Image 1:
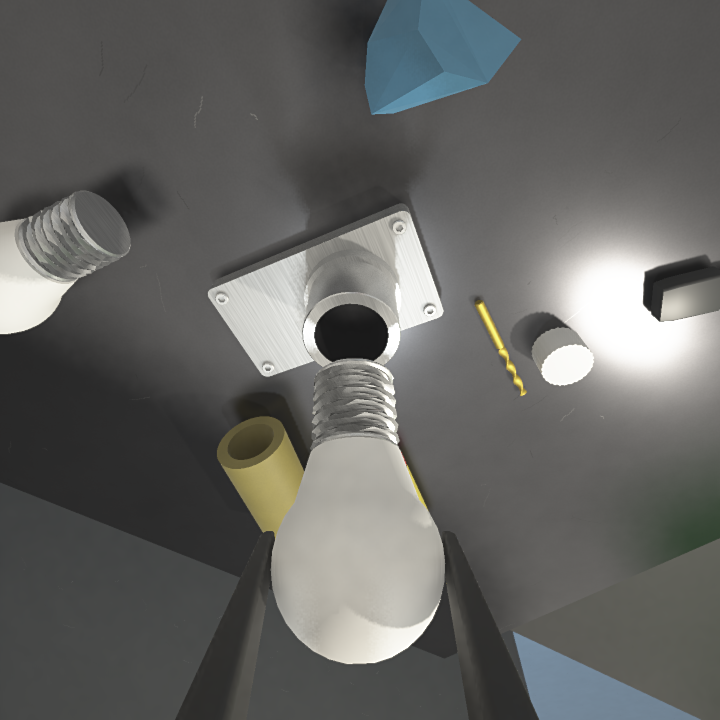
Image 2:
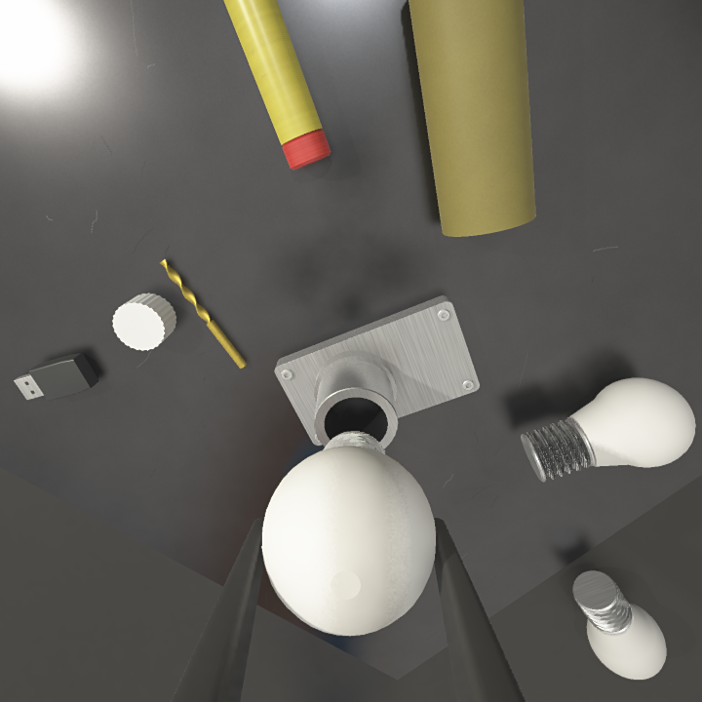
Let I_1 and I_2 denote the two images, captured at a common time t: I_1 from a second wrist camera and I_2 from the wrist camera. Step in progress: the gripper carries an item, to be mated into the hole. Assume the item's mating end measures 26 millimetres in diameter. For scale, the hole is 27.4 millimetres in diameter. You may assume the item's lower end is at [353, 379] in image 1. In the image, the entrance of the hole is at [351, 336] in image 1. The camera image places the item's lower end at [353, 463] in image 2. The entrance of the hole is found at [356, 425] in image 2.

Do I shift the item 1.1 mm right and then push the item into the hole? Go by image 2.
Not yet. Tilt the item's back end 20° farther from the camera, pivoting on its leading end. Then make that move, and guide it straight in.
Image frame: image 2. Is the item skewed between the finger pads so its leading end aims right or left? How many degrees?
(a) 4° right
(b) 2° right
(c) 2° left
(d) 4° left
b
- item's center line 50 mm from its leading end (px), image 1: [357, 545]
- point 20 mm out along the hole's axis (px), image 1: [350, 369]
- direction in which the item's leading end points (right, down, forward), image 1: [-0.03, -0.82, 0.57]
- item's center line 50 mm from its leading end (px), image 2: [349, 526]
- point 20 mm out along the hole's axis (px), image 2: [356, 454]
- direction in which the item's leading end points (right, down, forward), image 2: [0.03, -0.07, 1.00]
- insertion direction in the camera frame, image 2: [0.00, -0.41, 0.91]
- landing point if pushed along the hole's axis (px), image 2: [353, 425]
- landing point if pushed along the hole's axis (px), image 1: [354, 336]
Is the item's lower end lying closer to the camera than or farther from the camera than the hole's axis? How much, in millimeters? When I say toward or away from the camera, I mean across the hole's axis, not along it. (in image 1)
closer, 0.2 mm
